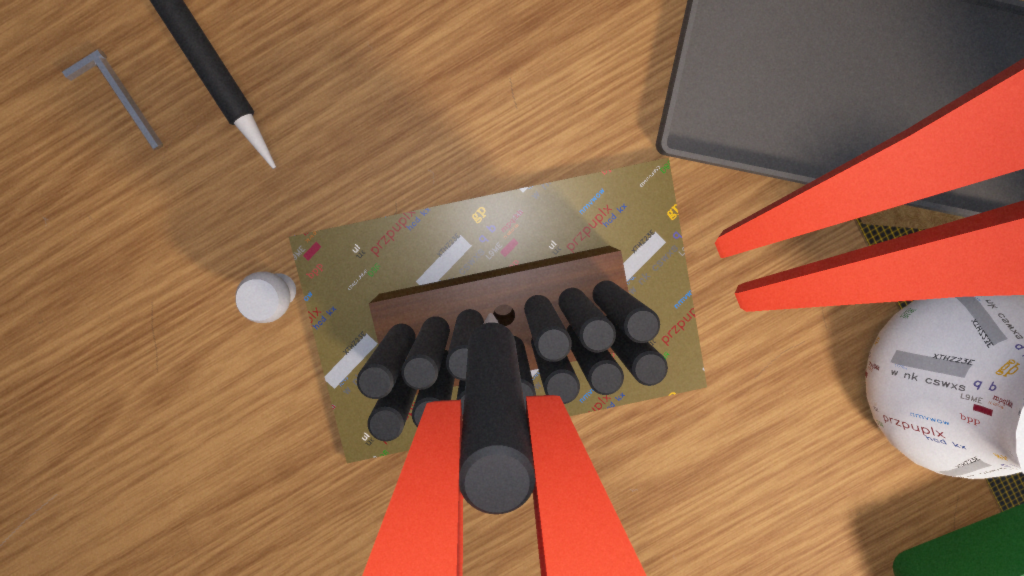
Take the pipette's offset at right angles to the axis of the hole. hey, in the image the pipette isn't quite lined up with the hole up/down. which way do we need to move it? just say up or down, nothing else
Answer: down

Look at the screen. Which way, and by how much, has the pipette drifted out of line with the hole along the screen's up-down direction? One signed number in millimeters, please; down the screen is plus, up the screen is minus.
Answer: -17 mm

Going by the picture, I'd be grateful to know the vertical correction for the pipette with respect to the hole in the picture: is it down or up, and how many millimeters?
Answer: Down, 17 mm

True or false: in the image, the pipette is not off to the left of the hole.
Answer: False

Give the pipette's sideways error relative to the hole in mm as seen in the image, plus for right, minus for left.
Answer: -6 mm

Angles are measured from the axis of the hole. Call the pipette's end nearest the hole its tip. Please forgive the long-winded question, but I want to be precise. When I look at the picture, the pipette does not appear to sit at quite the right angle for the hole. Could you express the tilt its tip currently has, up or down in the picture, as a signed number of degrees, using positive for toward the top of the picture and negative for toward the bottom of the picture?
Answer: +5°
